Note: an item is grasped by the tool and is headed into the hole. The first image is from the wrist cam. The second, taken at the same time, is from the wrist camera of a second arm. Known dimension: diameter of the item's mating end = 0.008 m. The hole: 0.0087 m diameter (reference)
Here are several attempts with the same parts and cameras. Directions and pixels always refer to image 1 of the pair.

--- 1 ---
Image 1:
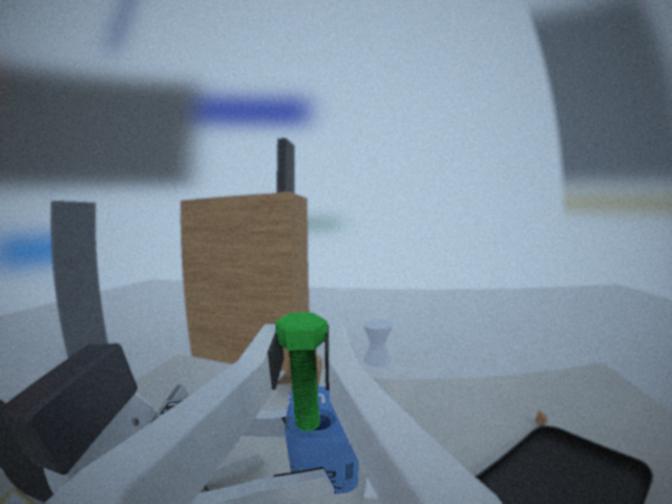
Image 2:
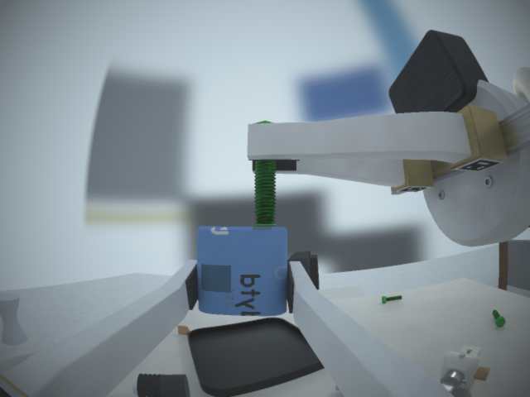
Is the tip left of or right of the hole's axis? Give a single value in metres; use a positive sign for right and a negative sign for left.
-0.0033
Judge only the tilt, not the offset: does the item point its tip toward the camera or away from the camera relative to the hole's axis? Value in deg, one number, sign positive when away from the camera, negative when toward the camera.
0
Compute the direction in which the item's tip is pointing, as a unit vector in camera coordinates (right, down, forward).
[0.01, 0.99, 0.15]

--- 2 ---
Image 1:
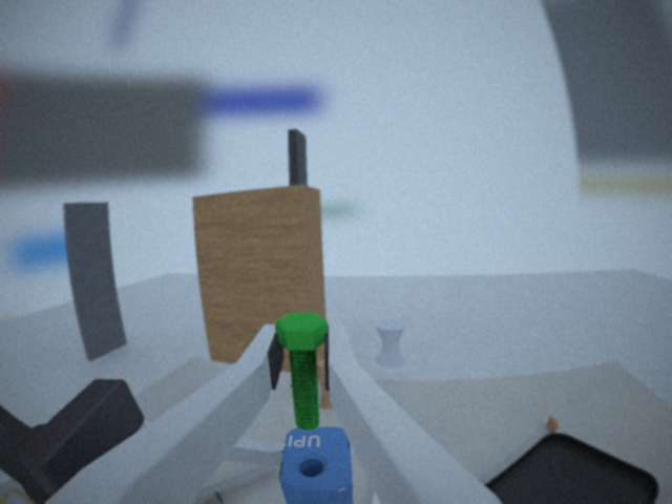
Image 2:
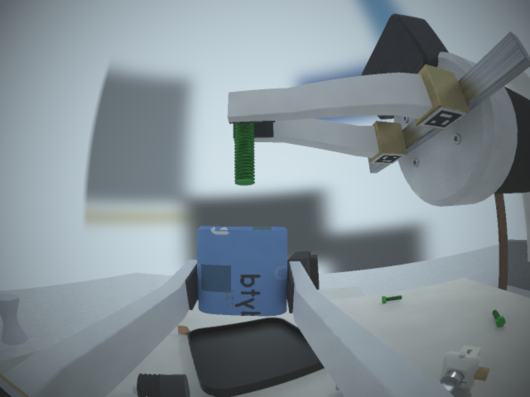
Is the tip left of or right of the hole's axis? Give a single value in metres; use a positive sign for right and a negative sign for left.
+0.0011
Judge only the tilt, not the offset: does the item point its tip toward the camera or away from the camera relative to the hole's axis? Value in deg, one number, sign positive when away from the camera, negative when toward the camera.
-2
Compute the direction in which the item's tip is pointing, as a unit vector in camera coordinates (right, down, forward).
[0.01, 0.99, 0.16]

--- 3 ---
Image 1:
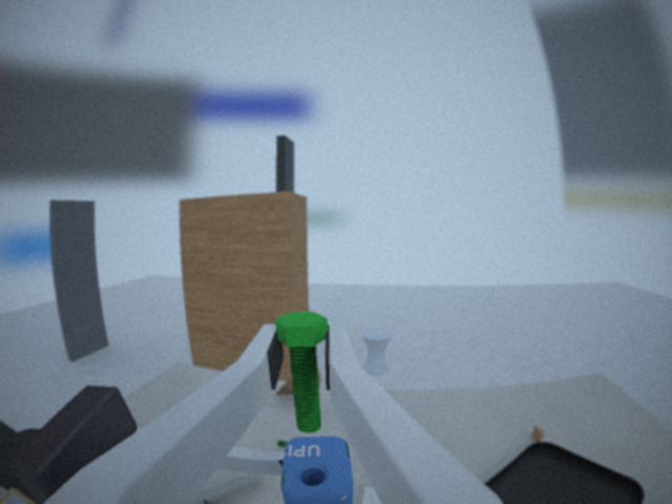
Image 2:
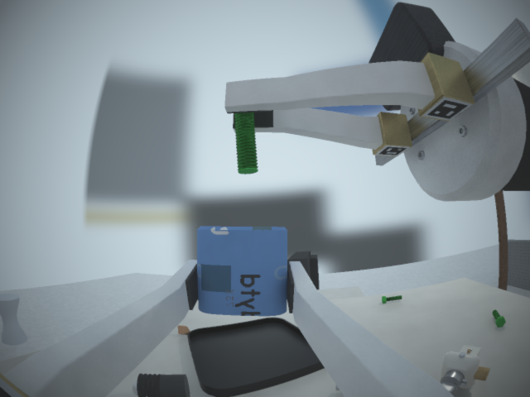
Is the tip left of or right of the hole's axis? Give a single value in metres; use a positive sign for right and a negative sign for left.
+0.0004
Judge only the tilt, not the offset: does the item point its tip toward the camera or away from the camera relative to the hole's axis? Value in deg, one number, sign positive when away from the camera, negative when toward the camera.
-5
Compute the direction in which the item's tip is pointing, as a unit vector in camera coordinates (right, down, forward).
[0.03, 1.00, 0.08]

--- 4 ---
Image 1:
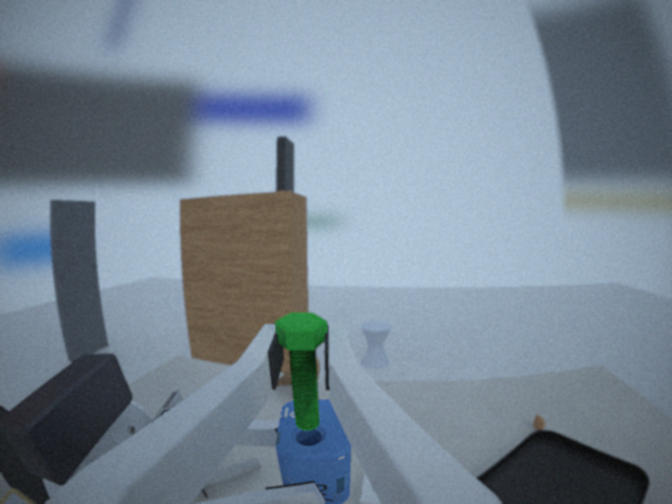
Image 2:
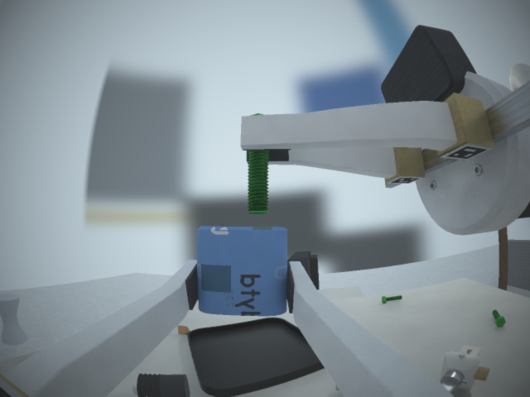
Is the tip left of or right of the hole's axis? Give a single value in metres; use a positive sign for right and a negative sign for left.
0.0000
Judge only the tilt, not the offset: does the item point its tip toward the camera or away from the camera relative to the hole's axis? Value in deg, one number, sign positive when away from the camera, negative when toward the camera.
0
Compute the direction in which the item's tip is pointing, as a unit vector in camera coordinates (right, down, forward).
[0.01, 0.99, 0.16]

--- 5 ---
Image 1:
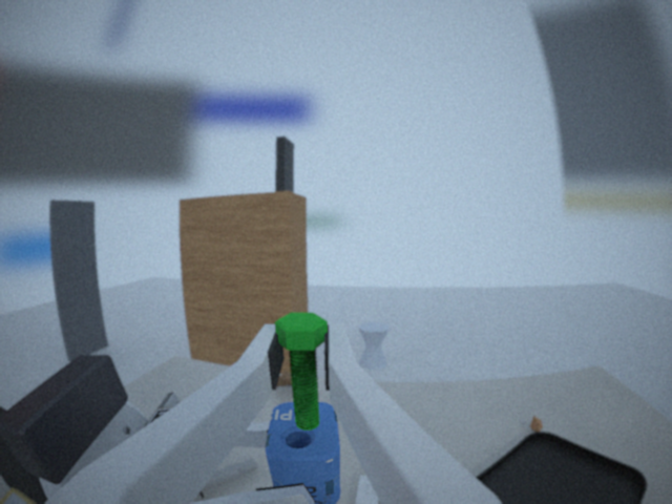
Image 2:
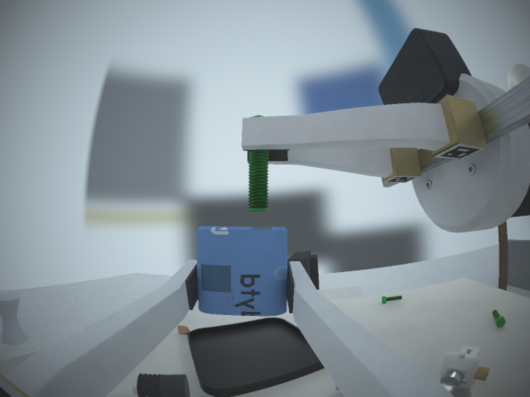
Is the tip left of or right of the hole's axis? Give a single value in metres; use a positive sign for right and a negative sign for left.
+0.0036
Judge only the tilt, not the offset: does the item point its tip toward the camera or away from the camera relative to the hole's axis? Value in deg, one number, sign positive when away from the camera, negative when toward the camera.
0
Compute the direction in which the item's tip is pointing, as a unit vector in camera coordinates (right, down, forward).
[0.01, 0.99, 0.16]
